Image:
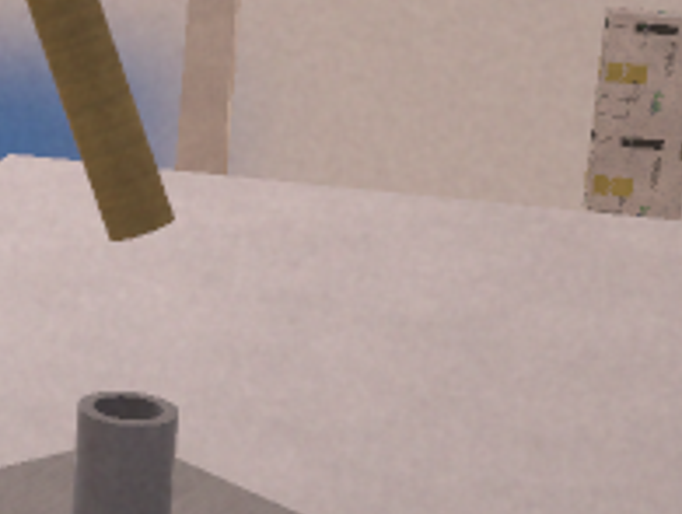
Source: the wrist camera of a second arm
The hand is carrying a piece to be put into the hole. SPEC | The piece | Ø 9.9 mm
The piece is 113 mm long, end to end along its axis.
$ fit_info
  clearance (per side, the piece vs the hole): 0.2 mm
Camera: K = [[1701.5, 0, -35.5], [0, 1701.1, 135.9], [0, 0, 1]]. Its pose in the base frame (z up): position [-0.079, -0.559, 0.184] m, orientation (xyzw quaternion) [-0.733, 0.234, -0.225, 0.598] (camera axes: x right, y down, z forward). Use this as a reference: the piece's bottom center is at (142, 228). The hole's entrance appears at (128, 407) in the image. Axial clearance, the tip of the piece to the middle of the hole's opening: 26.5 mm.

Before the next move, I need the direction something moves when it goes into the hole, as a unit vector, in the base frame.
[0.00, 0.00, -1.00]

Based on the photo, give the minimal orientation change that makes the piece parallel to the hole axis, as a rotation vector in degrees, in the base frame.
[17, 15, 0]

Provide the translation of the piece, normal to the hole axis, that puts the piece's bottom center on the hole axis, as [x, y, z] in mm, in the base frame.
[-1.3, -1.2, 0.0]

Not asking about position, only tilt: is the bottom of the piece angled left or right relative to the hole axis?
right

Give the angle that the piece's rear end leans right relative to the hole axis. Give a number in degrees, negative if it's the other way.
-23

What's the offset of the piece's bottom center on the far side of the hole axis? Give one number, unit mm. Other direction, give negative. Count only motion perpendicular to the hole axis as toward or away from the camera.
+2
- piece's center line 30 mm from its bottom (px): (74, 32)
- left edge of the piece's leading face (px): (109, 239)
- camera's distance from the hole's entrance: 25.3 cm
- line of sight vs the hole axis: 71 deg
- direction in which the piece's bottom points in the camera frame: [0.33, 0.94, 0.11]
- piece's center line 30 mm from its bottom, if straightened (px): (156, 22)
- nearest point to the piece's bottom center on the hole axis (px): (141, 231)
